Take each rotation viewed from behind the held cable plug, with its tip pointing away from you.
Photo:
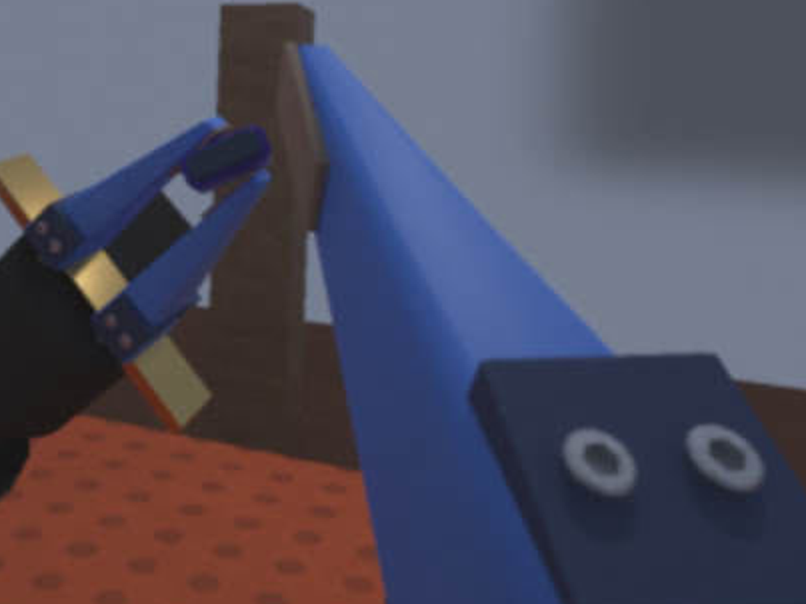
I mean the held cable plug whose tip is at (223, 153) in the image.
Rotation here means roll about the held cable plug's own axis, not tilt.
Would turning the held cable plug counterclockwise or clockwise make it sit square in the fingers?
clockwise

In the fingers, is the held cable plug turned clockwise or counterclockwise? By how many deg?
counterclockwise, 15.3 degrees
